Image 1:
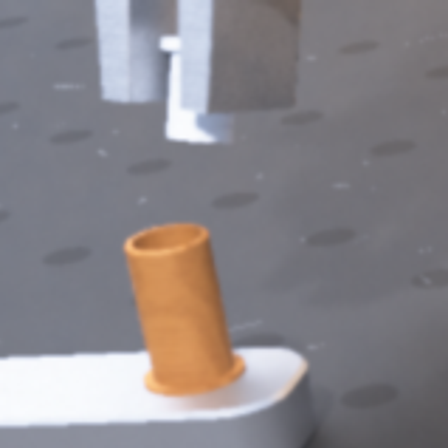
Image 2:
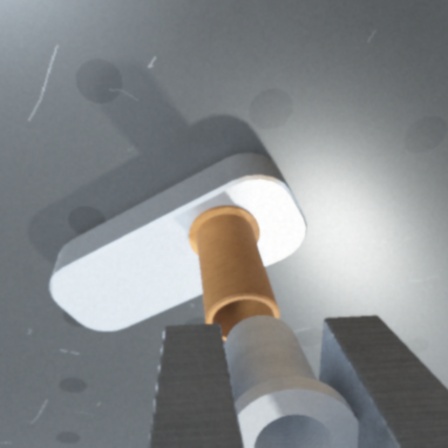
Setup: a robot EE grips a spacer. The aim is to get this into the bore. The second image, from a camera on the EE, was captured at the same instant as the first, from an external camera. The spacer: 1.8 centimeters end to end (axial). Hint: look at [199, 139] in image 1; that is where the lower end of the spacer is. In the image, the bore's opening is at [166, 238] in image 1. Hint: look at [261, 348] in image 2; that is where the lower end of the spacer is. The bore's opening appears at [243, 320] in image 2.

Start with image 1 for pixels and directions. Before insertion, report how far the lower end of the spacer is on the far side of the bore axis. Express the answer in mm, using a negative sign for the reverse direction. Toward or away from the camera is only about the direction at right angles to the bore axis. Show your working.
Image 1: leading end at [199, 139], bore at [166, 238]
Image 2: leading end at [261, 348], bore at [243, 320]
Let g be the gap along the axis, d the offset away from image 1's camera, and s the offset to the right in image 1
s ≈ 9.8 mm
In image 1 it looks 16.6 mm out along the axis: 0.95 g + 0.3 d = 16.6
In image 2 it looks 4.7 mm out along the axis: 0.81 g - 0.44 d - 0.39 s = 4.7
Solving: g = 14.9 mm, d = 8.1 mm
Answer: 8.1
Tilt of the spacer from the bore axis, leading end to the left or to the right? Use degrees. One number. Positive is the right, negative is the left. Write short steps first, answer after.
Leading end at [199, 139]
10 mm back along its center line: [203, 85]
If it were straight, that would be at [189, 87]
The difference has a component of 14.1 px to the right
At about 5.4 px/mm, that's 14.1 / 5.4 = 2.6 mm
Its rear end leans asin(2.6 / 10) = 15° that way, so its leading end points to the left
Answer: -15
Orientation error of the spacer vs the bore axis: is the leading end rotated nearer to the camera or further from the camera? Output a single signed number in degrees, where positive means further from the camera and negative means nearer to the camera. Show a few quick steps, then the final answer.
If it were straight, the spacer would be seen about 74° from end-on
It's seen about 89° from end-on
Its rear end leans 89 - 74 = 15° further from the camera, so its leading end points nearer to the camera
Answer: -15
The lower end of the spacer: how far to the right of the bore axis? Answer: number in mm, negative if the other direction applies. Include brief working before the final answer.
Leading end at [199, 139], bore at [166, 238]
Gap along the axis ≈ 14.9 mm
Pushed straight in, it lands at [214, 215]
Its miss has a component of 52.2 px to the right
Scale that way ≈ 5.34 px/mm
Offset = 52.2 / 5.34 = 9.8 mm
Answer: 9.8
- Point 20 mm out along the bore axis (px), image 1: [144, 134]
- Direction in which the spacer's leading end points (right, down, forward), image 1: [-0.09, 0.97, 0.21]
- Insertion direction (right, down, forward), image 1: [0.13, 0.87, 0.47]
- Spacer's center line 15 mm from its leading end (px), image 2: [287, 428]
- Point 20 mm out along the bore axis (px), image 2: [265, 423]
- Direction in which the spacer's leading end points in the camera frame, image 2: [0.01, -0.17, 0.99]
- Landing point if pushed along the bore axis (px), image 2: [243, 278]
